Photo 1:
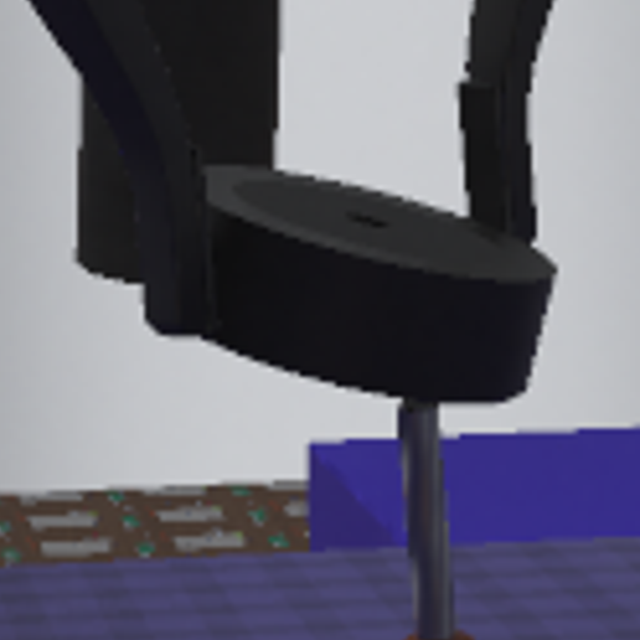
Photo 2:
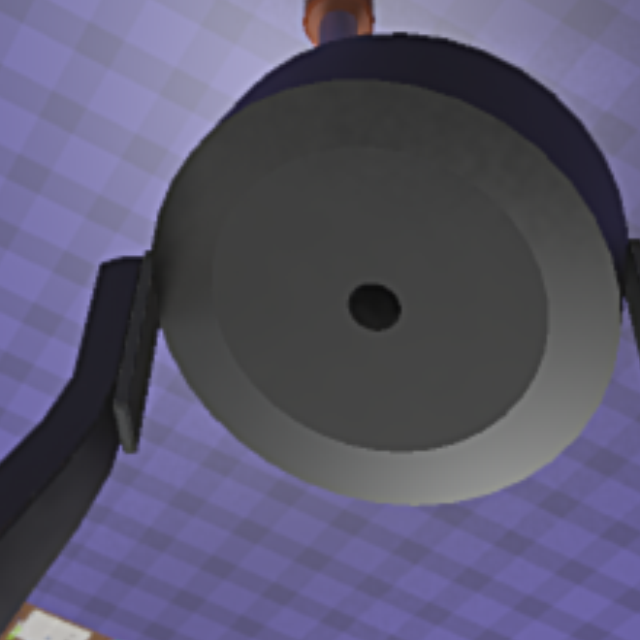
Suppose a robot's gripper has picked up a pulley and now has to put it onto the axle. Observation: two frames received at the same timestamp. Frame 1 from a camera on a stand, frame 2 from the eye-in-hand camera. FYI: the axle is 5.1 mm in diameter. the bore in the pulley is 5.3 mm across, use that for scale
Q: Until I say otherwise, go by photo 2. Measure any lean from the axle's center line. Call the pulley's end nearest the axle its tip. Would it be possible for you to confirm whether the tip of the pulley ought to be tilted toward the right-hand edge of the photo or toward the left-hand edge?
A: It ought to be tilted toward the left-hand edge.

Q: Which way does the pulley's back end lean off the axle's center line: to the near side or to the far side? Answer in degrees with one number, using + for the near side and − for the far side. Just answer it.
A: +13

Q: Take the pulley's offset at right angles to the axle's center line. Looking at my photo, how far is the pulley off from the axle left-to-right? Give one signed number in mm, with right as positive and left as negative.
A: +8 mm

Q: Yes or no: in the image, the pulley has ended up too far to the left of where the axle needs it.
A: No

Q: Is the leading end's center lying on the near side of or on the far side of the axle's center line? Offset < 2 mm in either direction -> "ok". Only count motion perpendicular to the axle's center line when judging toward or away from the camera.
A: Far side

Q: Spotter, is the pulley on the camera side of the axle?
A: No

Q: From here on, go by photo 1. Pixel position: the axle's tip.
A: [416, 402]

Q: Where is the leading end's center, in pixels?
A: [337, 343]

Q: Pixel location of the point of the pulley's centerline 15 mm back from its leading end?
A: [366, 225]

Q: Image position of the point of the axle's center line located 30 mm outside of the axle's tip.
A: [396, 158]

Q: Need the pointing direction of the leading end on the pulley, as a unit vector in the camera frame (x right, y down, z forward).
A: [-0.23, 0.97, 0.10]

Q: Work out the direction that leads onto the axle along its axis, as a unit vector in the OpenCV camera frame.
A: [0.09, 0.99, 0.07]

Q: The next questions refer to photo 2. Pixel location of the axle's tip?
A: [335, 158]

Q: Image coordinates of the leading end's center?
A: [405, 238]

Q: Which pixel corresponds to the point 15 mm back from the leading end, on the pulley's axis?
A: [375, 304]

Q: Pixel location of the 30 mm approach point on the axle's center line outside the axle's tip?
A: [329, 347]

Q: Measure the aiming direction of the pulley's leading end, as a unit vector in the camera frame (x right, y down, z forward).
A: [0.27, -0.40, 0.87]

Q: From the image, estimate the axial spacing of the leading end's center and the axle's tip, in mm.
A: 8 mm

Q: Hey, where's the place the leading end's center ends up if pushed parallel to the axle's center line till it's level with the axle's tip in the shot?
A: [403, 192]

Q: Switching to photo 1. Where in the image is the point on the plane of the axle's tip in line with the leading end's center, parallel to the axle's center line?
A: [343, 410]
